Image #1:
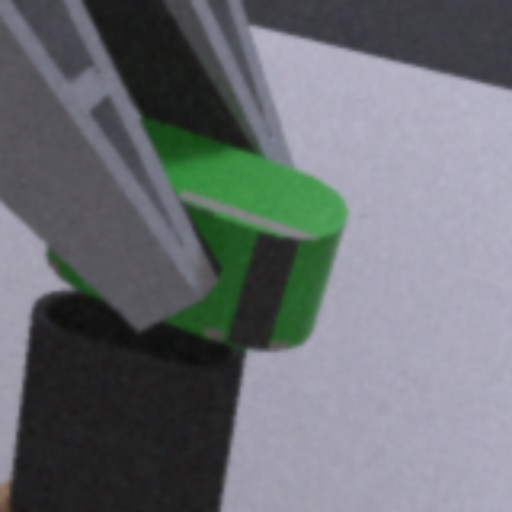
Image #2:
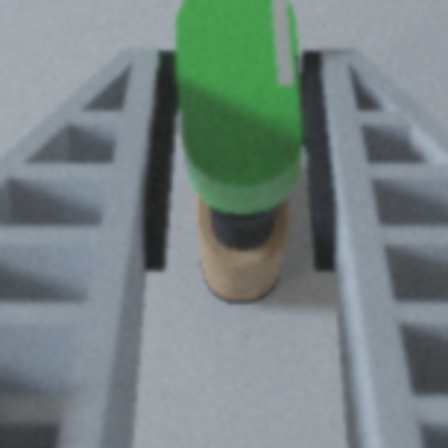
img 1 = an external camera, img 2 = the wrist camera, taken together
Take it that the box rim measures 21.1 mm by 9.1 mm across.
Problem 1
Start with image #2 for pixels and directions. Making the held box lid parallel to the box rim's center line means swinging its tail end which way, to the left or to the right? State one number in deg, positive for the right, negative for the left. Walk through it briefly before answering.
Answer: Bottom at (240, 111)
10 mm back along its center line: (239, 84)
If it were straight, that would be at (240, 92)
The difference has a component of 1.3 px to the left
At about 8.45 px/mm, that's 1.3 / 8.45 = 0.2 mm
Its tail end leans asin(0.2 / 10) = 1° that way, so its bottom points to the right
Answer: 1

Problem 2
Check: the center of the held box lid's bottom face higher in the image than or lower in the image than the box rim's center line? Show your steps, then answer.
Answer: Bottom at (240, 111), box rim at (242, 146)
Gap along the axis ≈ 5.1 mm
Pushed straight on, it lands at (240, 120)
Its miss has a component of 25.7 px toward the top of the picture
Scale that way ≈ 7.64 px/mm
Offset = 25.7 / 7.64 = 3.4 mm
Answer: Higher

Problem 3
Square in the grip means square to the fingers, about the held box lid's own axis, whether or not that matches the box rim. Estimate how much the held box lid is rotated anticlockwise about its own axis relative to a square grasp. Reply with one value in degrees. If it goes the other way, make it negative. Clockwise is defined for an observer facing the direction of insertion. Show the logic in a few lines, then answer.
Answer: Across its bottom, its midline runs from (182, 115) to (298, 108)
Square in the fingers, that would run from (182, 111) to (298, 111)
So it's rolled about 4° anticlockwise
Answer: 4

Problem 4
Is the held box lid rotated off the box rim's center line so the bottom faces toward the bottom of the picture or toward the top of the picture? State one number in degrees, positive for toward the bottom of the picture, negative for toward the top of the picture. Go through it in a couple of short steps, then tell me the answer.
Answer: Bottom at (240, 111)
10 mm back along its center line: (239, 84)
If it were straight, that would be at (240, 92)
The difference has a component of 8.6 px toward the top of the picture
At about 8.2 px/mm, that's 8.6 / 8.2 = 1.0 mm
Its tail end leans asin(1.0 / 10) = 6° that way, so its bottom points toward the bottom of the picture
Answer: 6
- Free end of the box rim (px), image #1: (138, 329)
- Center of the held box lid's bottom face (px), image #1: (179, 290)
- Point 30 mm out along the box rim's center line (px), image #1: (180, 39)
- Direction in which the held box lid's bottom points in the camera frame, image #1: [-0.20, 0.80, 0.56]
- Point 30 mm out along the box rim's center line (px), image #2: (243, 90)
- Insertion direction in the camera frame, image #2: [0.00, 0.23, 0.97]
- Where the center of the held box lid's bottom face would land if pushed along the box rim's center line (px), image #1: (172, 337)
